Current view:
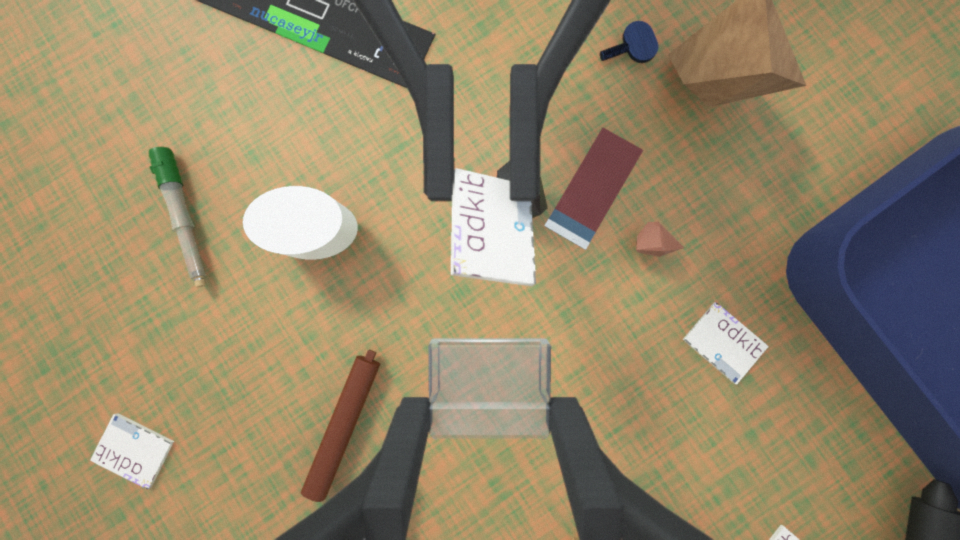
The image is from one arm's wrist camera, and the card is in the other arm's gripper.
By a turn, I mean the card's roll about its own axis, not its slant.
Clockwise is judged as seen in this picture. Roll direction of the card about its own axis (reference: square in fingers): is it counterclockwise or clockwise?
Clockwise
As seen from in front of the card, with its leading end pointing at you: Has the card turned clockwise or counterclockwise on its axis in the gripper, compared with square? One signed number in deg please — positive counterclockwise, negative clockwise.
-22
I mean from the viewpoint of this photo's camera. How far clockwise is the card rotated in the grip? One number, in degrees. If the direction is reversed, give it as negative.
+22
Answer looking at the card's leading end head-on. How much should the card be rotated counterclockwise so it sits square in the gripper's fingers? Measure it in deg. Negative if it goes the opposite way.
+22
